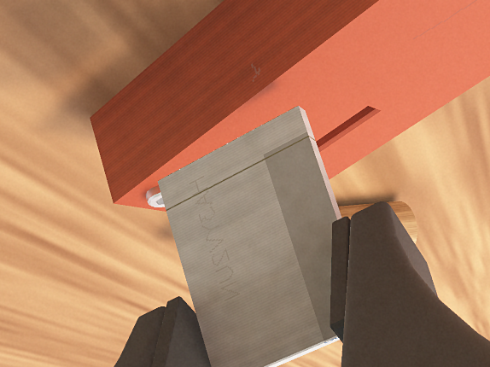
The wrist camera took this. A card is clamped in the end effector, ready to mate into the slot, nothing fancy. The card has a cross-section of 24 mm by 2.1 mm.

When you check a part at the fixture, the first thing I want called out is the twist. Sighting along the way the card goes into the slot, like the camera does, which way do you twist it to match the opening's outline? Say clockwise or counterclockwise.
counterclockwise

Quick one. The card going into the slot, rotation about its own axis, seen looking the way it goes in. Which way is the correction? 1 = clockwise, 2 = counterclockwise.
2

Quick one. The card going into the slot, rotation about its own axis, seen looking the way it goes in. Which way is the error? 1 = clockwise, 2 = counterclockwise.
1

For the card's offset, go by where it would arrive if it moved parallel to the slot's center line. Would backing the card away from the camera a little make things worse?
No

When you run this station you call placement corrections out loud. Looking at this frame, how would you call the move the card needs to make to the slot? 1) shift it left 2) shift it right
2
